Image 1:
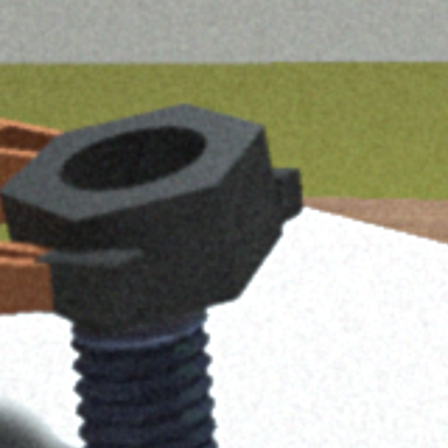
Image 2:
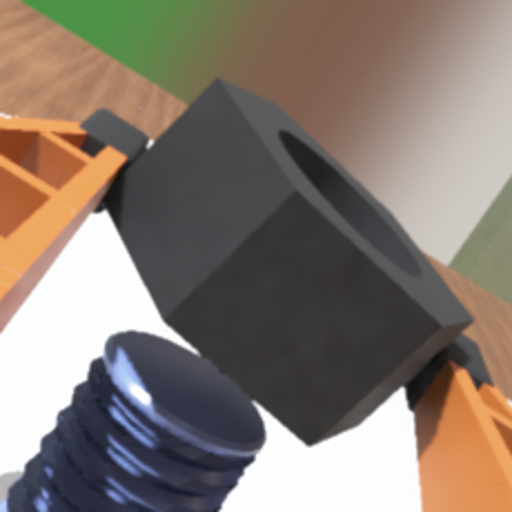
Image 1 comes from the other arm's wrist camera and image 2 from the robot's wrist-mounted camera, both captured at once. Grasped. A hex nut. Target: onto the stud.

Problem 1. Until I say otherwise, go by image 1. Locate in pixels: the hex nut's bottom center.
(157,268)
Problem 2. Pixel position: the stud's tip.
(138,316)
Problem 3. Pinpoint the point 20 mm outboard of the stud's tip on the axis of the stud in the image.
(129,200)
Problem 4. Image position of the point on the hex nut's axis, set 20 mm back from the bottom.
(133,159)
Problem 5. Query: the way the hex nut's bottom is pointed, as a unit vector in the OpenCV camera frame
[0.15, 0.96, 0.25]
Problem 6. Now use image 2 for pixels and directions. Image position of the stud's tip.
(190,384)
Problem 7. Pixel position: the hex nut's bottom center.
(232,317)
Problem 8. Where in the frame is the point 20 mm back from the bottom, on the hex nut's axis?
(348,205)
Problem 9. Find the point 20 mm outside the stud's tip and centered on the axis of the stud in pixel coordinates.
(279,250)
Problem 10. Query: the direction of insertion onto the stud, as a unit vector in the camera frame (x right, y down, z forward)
[-0.54, 0.82, 0.20]
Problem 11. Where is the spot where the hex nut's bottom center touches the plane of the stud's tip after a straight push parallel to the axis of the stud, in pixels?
(195,372)
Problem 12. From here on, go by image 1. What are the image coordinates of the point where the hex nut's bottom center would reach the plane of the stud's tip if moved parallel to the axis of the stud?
(161,318)
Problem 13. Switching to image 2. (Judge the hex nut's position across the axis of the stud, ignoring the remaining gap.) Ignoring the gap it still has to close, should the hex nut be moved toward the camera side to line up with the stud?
Yes
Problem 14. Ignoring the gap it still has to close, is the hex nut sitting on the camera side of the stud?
No
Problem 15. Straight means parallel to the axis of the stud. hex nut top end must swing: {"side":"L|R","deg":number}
{"side":"L","deg":12}
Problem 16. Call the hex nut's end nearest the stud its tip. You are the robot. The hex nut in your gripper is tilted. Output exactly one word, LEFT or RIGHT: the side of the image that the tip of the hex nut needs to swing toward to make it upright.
RIGHT
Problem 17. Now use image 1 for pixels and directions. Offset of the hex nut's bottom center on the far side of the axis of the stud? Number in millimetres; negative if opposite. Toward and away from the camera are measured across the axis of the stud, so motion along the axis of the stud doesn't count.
-3
